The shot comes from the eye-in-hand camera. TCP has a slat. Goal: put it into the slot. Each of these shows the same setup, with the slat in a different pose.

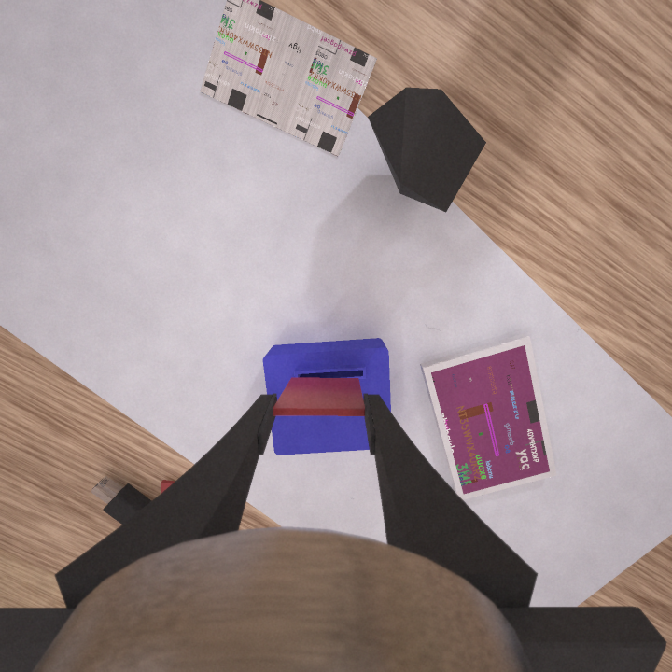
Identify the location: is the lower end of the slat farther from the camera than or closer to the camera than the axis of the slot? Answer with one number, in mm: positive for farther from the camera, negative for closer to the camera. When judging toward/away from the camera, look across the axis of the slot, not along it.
0.3
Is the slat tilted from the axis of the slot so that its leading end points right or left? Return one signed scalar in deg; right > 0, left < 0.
1
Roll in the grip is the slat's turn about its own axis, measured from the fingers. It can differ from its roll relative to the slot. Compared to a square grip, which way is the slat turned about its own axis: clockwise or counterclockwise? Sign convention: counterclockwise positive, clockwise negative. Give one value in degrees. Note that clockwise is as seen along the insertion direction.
0

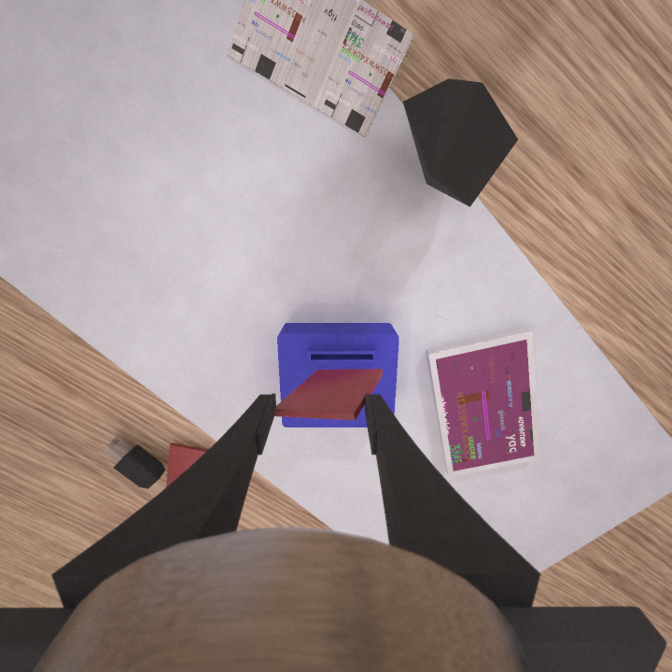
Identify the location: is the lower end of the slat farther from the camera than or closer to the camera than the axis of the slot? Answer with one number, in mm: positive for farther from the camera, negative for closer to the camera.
0.8
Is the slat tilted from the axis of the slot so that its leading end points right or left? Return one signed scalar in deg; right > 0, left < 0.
20
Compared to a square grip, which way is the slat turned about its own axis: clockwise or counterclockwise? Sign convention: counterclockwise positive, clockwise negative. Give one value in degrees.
9

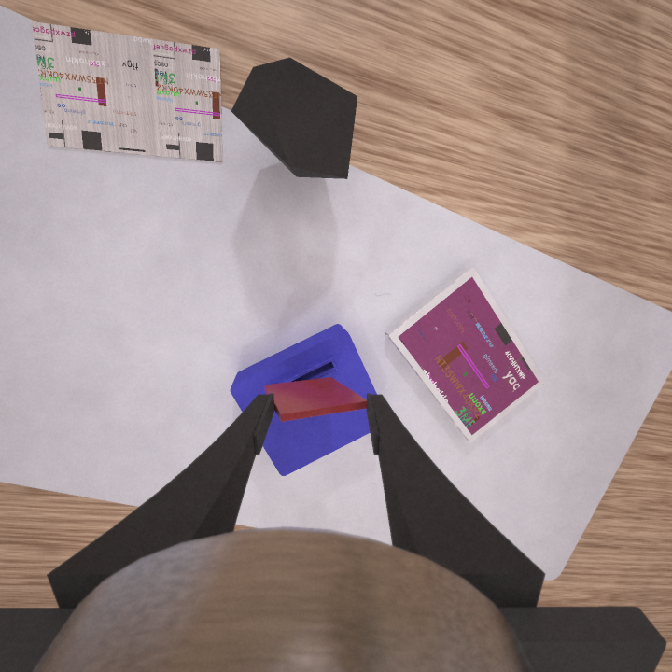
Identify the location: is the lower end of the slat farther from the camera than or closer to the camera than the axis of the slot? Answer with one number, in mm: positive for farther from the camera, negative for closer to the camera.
0.7
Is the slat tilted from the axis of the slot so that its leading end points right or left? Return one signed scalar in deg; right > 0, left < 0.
-11
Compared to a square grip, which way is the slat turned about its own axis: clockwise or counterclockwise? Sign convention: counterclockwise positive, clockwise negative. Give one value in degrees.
2

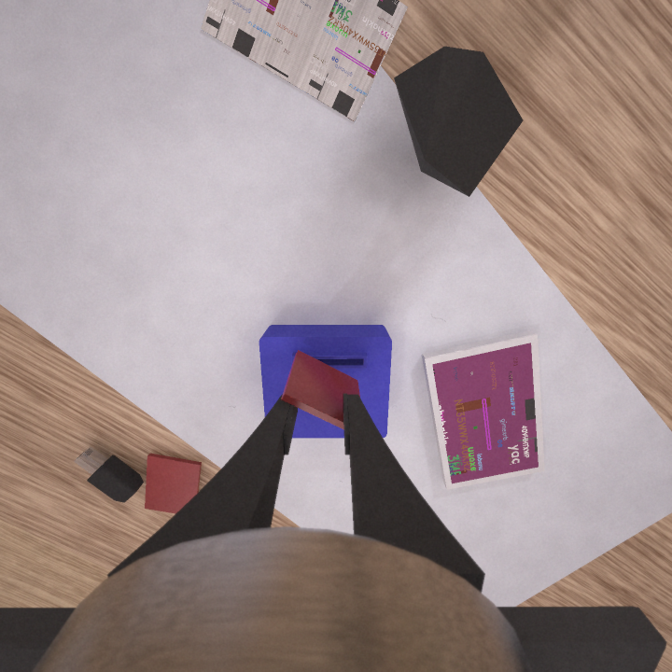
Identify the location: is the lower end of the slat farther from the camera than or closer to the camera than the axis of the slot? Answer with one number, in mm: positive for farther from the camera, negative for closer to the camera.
2.4
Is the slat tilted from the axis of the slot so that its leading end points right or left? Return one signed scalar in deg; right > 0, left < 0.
0
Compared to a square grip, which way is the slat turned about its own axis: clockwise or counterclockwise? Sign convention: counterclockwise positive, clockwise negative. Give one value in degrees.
-29

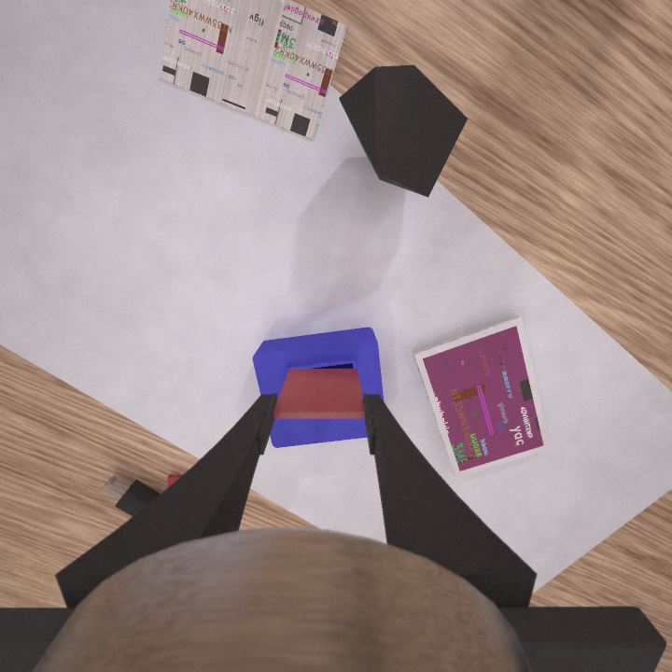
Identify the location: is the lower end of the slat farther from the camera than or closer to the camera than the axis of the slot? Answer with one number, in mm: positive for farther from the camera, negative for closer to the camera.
-3.3
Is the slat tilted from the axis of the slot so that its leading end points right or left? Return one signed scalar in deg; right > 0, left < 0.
0
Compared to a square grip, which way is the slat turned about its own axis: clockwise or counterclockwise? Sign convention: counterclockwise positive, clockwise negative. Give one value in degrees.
0

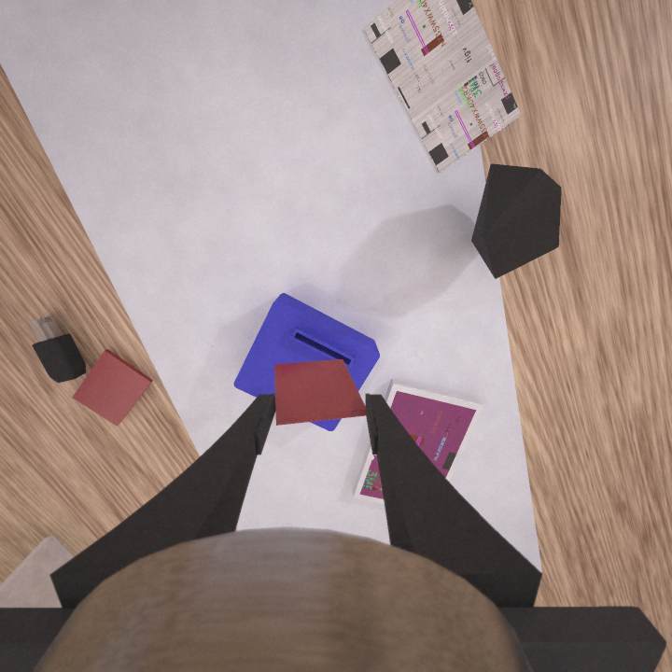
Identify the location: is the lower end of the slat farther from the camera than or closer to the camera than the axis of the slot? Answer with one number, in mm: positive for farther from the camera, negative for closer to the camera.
1.5
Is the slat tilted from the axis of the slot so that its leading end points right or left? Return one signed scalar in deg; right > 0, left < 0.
-11
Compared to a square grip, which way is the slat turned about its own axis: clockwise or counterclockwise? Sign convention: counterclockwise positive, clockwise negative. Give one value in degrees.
0

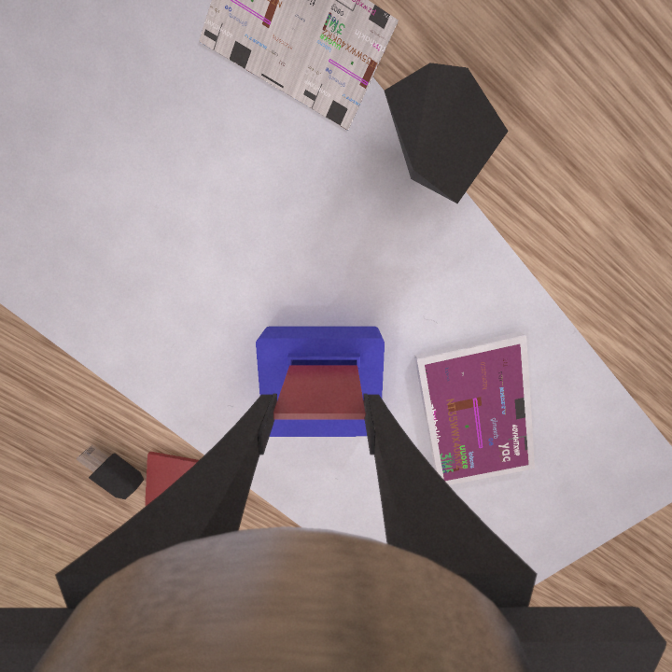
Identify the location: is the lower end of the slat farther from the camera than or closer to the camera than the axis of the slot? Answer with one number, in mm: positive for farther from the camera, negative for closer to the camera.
0.0
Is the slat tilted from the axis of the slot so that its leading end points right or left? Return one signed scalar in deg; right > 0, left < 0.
0
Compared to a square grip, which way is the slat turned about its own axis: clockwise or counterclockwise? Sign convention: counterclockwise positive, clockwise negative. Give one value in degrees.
0

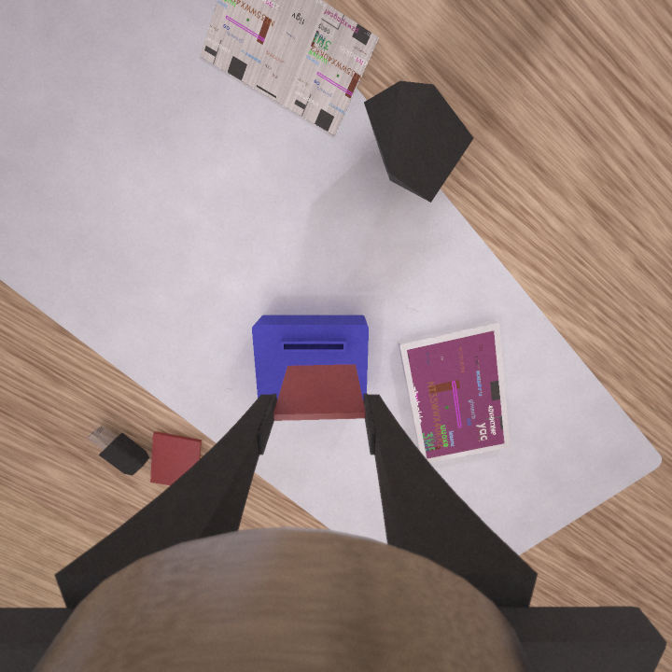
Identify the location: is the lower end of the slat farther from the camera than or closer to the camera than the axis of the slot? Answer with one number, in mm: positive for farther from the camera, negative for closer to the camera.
0.8
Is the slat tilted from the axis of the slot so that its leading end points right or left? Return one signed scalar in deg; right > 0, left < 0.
-1
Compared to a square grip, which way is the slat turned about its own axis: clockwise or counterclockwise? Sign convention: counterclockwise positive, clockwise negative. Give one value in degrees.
1
